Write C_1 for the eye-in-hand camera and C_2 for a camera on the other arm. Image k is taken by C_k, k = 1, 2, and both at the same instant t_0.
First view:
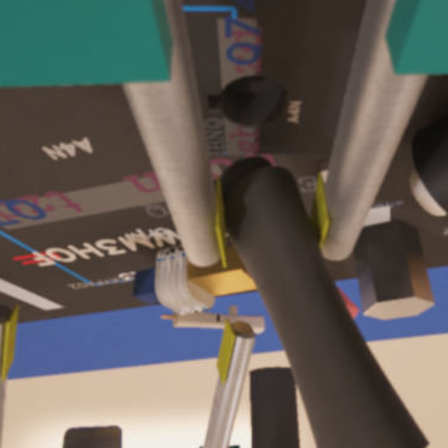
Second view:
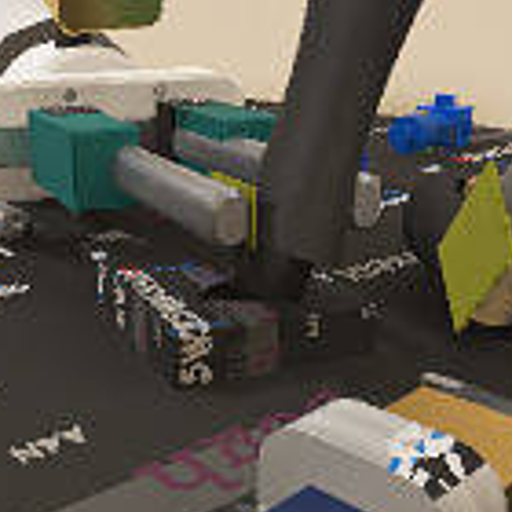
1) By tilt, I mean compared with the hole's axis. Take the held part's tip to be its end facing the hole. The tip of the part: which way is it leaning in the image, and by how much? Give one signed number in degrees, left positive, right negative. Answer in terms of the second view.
16.6°
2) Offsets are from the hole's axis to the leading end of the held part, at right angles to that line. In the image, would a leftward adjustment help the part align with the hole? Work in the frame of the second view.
Yes
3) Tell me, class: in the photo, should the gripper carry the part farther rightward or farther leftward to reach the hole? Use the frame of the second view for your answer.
It should carry it farther leftward.
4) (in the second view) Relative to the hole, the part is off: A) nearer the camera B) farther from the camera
A
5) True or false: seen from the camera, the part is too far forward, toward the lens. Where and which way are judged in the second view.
True
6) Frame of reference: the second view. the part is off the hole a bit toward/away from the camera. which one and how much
toward, 19.6 mm
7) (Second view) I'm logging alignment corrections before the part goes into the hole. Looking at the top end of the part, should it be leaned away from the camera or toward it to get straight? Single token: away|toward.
toward
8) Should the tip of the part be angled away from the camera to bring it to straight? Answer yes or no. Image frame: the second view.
yes
